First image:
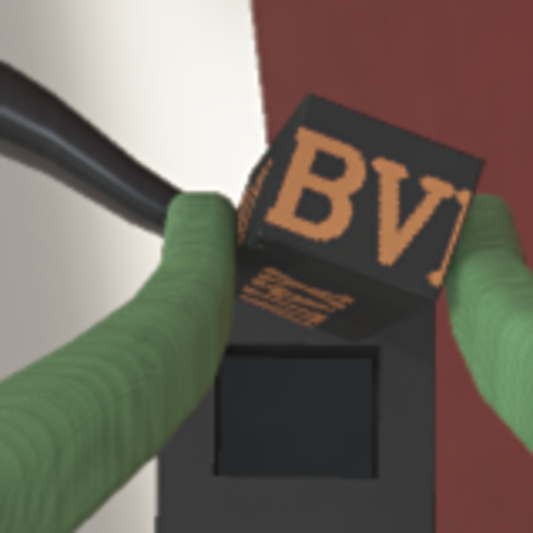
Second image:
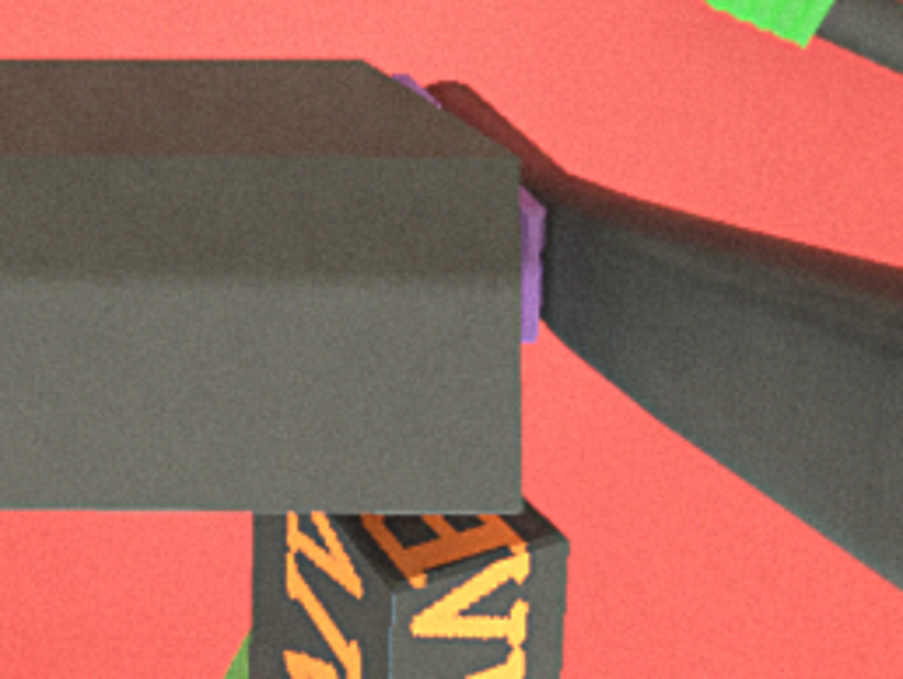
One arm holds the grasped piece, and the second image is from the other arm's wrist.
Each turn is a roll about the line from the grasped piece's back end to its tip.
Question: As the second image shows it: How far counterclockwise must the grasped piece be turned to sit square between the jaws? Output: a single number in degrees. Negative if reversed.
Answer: -18.9
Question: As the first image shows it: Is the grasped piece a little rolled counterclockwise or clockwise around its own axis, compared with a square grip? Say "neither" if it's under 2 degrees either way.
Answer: clockwise
